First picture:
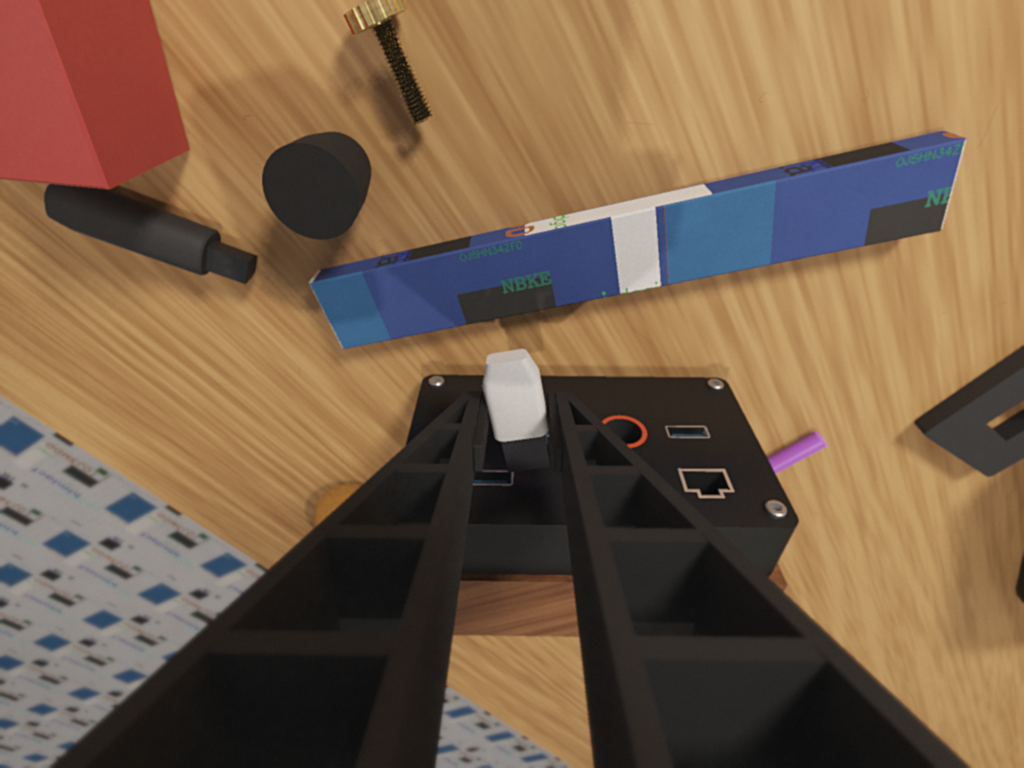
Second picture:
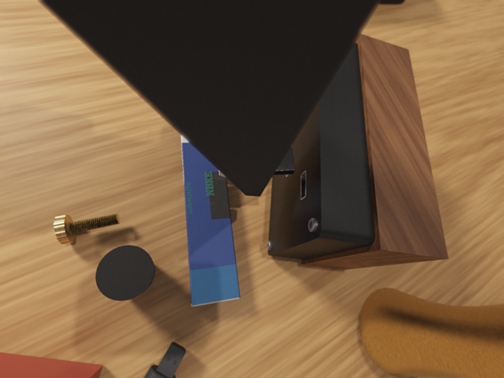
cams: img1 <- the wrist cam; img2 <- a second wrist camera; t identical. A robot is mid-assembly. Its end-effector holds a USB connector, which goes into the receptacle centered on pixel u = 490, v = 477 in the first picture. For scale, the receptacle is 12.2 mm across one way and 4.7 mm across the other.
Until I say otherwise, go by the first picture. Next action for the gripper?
Swing the USB connector's back end 10.5 deg right and 7.6 deg towards the camera, pivoting on its tip. Move the USB connector 11.1 mm left and 0.9 mm away from the camera. Then slide it straight in.

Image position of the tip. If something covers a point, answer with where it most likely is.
(529, 465)

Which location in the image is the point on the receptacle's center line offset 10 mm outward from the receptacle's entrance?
(489, 452)

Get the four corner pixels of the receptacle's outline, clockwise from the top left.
(469, 471), (511, 472), (511, 484), (468, 483)

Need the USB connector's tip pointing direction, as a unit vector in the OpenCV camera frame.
[0.18, 0.85, 0.49]

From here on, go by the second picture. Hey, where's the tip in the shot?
(292, 160)

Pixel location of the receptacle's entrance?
(303, 185)

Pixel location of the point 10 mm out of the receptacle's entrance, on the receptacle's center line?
(282, 181)

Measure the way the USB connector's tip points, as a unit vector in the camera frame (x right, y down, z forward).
[0.99, -0.05, 0.15]

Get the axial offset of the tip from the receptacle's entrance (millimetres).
6.0 mm

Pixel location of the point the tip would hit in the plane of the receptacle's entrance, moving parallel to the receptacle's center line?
(304, 163)

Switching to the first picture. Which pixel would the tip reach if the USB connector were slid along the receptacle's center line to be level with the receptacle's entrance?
(529, 479)

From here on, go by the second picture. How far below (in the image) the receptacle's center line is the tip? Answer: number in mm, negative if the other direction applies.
-10.1

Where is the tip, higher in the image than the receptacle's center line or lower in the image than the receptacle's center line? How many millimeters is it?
Higher, 10.1 mm
